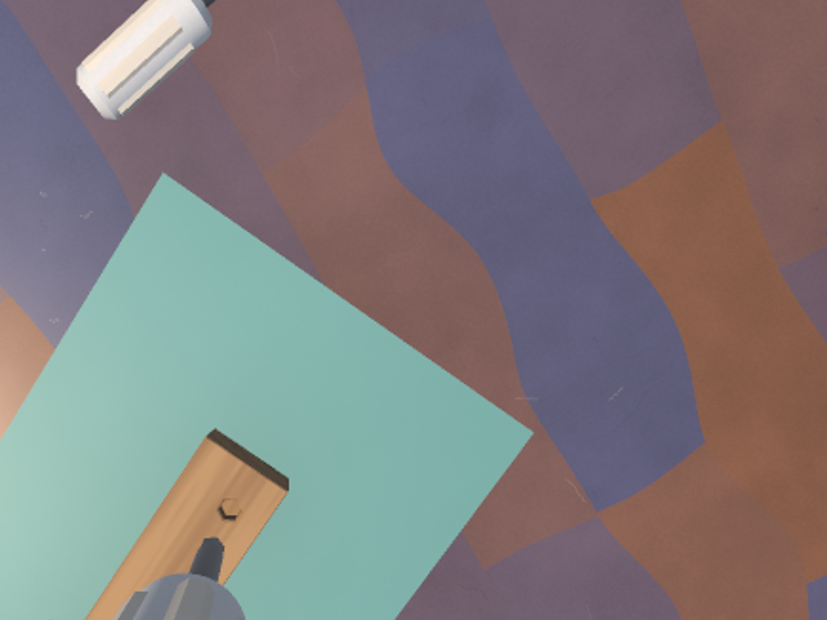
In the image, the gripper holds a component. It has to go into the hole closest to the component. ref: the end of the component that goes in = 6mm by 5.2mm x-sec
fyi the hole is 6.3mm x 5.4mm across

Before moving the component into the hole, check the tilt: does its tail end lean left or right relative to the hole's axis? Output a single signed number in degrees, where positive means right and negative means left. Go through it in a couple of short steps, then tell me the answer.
Leading end at (212, 548)
50 mm back along its center line: (195, 600)
If it were straight, that would be at (184, 611)
The difference has a component of 11.5 px right
At about 5.73 px/mm, that's 11.5 / 5.73 = 2.0 mm
Its tail end leans asin(2.0 / 50) = 2° that way, so its leading end points left
Answer: +2

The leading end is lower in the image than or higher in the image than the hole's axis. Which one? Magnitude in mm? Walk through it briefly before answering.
Leading end at (212, 548), hole at (230, 510)
Gap along the axis ≈ 37.7 mm
Pushed straight in, it lands at (225, 518)
Its miss has a component of 7.7 px down in the image
Scale that way ≈ 3.57 px/mm
Offset = 7.7 / 3.57 = 2.2 mm
Answer: Lower, 2.2 mm

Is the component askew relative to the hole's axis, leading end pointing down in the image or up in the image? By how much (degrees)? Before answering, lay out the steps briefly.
Leading end at (212, 548)
50 mm back along its center line: (195, 600)
If it were straight, that would be at (184, 611)
The difference has a component of 11.5 px up in the image
At about 5.54 px/mm, that's 11.5 / 5.54 = 2.1 mm
Its tail end leans asin(2.1 / 50) = 2° that way, so its leading end points down in the image
Answer: Down, 2 degrees

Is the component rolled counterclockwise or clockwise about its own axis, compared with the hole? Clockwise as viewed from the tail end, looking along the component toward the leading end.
Counterclockwise
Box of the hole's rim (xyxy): [219, 500, 240, 520]
